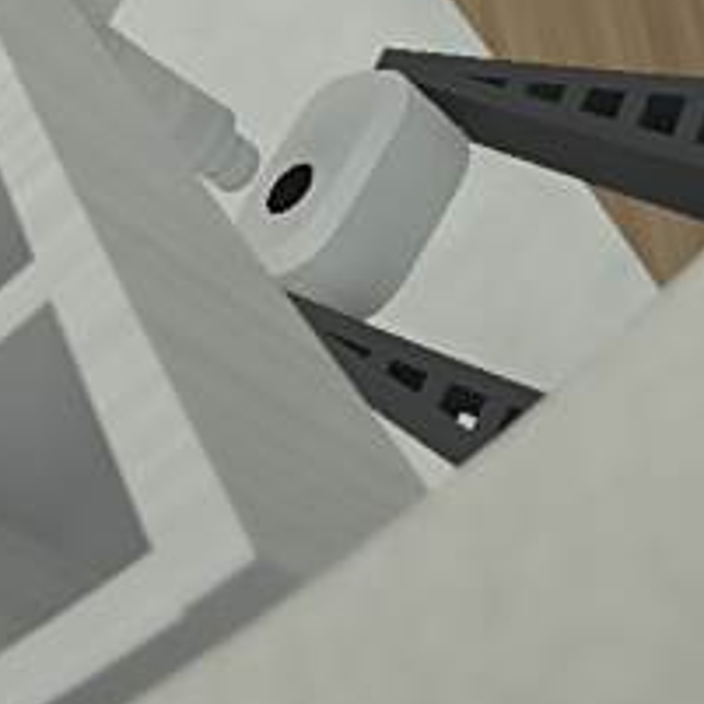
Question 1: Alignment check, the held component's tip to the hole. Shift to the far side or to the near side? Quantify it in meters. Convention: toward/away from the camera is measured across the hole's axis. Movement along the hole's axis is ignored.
0.0007 m to the far side
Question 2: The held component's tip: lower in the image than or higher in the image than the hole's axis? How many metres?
0.0022 m lower
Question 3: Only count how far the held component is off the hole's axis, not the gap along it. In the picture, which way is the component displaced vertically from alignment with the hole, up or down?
Down
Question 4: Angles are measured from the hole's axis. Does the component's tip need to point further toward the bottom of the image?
Yes
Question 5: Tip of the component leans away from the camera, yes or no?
Yes
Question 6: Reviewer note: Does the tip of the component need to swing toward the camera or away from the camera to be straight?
The tip needs to swing 5° toward the camera.
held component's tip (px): [242, 171]
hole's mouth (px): [289, 188]
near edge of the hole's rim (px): [302, 198]
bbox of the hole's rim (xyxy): [266, 162, 313, 214]
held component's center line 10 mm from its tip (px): [188, 131]
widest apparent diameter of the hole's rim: 63 px
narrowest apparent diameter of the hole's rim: 31 px
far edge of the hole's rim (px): [278, 178]
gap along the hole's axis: 0.0074 m
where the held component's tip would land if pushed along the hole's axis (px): [280, 203]
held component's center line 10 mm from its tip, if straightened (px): [188, 126]
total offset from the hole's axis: 0.0023 m
